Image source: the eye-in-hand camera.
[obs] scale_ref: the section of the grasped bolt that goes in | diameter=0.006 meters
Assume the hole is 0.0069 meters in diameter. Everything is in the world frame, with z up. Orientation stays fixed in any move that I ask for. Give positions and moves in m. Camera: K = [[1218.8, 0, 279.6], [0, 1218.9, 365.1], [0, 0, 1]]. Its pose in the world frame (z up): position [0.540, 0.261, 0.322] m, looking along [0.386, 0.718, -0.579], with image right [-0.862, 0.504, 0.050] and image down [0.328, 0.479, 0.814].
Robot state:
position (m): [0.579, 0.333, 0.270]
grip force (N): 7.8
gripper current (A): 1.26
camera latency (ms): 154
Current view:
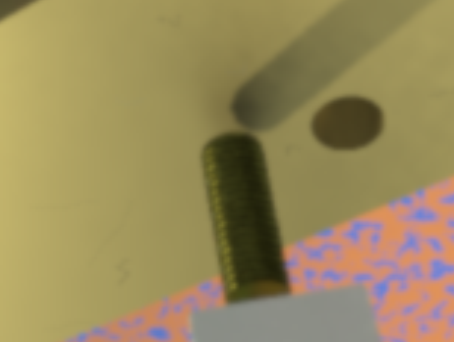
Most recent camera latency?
154 ms

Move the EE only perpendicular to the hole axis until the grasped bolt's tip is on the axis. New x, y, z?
[0.569, 0.338, 0.270]
